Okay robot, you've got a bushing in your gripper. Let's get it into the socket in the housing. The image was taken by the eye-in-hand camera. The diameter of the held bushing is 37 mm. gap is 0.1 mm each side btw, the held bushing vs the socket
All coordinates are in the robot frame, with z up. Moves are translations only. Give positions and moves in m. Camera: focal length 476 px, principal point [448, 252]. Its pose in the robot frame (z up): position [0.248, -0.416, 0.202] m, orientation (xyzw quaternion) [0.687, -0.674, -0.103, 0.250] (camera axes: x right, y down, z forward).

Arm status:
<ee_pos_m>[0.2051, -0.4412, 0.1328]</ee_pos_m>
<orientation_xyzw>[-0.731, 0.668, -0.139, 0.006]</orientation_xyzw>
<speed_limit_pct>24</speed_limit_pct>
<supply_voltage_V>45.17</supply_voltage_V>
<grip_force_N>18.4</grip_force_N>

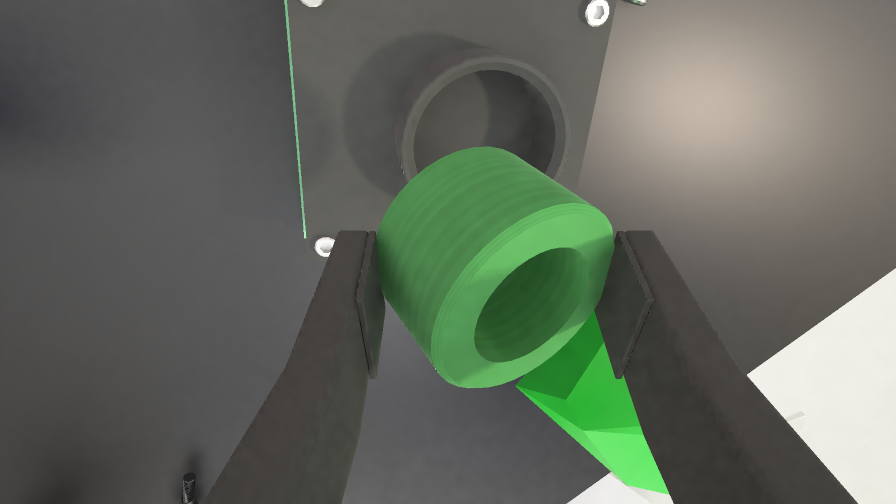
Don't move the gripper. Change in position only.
[0.0000, 0.0000, 0.0000]
